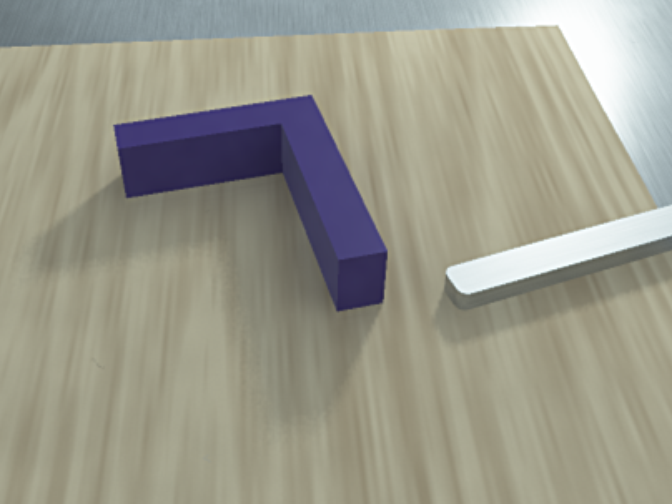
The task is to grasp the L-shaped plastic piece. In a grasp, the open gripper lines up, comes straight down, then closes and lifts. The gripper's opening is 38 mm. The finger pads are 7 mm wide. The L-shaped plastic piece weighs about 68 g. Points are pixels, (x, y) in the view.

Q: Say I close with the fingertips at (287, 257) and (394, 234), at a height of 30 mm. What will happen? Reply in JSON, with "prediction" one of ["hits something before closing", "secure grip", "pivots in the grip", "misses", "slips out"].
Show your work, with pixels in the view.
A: Way in: clear.
Between the pads: nothing. They close 4 mm short of it.
Answer: {"prediction": "misses"}
